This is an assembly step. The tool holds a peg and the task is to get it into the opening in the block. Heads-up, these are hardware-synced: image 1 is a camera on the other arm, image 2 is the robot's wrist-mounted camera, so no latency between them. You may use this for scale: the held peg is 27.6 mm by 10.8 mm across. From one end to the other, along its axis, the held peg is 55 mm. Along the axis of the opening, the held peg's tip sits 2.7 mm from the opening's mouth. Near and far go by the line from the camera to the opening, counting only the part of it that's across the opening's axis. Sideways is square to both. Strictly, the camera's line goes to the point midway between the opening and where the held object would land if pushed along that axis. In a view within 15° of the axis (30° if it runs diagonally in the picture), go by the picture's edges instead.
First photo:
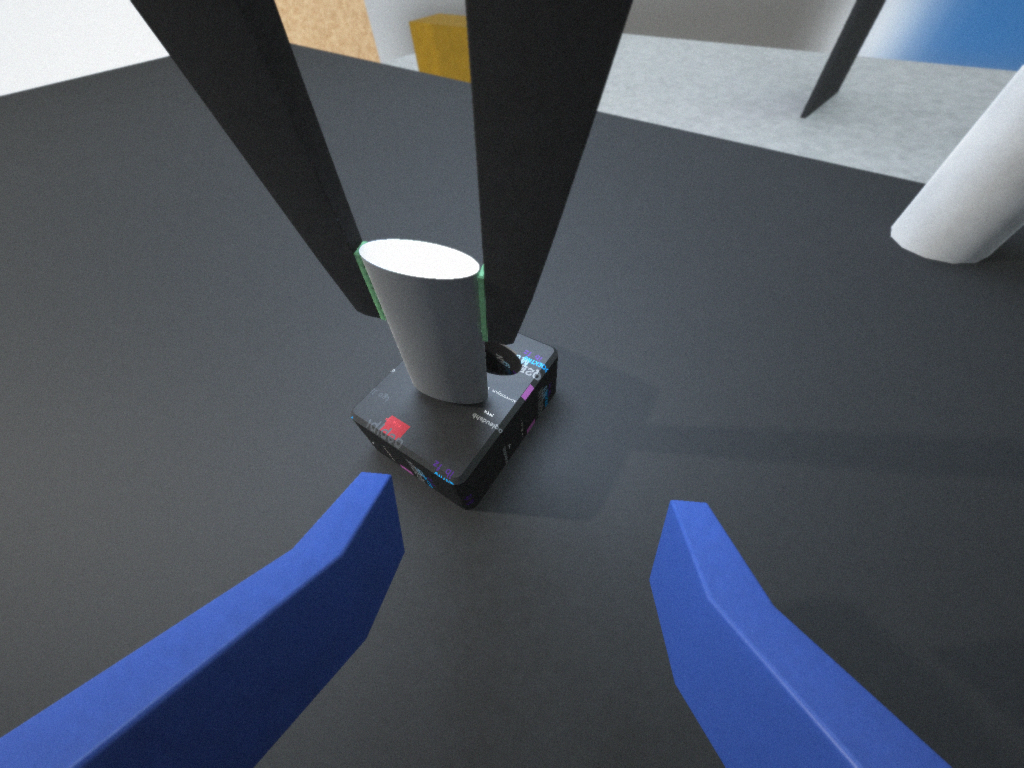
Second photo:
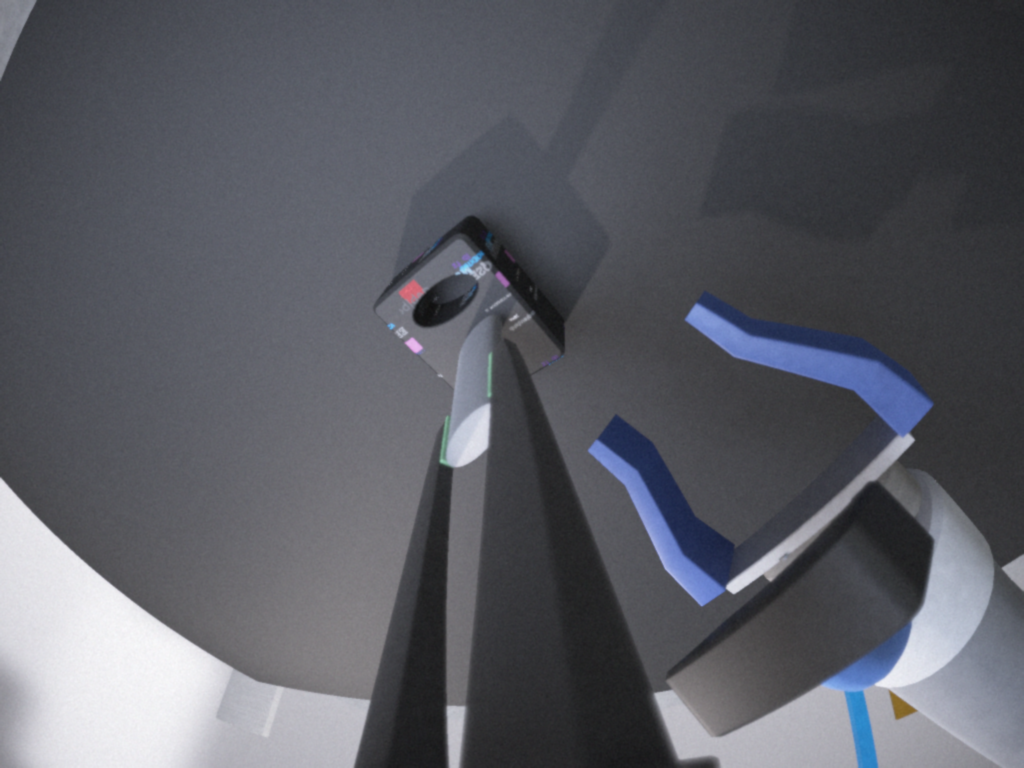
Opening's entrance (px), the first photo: (485, 353)
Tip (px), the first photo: (449, 387)
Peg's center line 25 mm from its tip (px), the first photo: (439, 343)
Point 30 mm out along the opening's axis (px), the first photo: (473, 290)
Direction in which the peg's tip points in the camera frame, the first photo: [0.00, 0.52, 0.85]
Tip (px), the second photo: (479, 343)
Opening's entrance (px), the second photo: (444, 301)
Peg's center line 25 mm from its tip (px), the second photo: (477, 378)
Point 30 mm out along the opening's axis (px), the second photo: (424, 343)
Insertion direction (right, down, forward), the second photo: [0.09, -0.60, 0.80]
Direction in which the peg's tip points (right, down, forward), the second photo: [-0.02, -0.56, 0.83]
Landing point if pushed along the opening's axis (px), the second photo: (480, 339)
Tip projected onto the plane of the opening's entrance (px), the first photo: (451, 392)

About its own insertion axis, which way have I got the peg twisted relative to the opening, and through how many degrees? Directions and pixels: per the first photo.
Counterclockwise, through 19 degrees.

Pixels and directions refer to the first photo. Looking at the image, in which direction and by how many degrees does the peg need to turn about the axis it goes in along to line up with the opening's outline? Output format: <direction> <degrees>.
clockwise 19

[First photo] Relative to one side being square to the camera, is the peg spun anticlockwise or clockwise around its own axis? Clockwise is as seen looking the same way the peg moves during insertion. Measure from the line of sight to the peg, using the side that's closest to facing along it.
Clockwise

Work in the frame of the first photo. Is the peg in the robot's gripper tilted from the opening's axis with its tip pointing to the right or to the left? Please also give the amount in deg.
3° left

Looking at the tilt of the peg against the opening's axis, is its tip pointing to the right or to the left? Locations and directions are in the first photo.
Left

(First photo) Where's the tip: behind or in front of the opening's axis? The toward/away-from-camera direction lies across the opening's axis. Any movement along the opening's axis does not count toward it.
In front

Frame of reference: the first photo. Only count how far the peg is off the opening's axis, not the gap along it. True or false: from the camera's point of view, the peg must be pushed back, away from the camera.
True

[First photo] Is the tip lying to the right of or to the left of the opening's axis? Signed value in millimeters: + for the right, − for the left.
-15.4

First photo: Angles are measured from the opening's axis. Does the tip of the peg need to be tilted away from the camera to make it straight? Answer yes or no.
no

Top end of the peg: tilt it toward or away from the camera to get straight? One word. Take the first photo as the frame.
away

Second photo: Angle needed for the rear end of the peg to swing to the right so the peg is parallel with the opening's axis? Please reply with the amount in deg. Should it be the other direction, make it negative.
-5
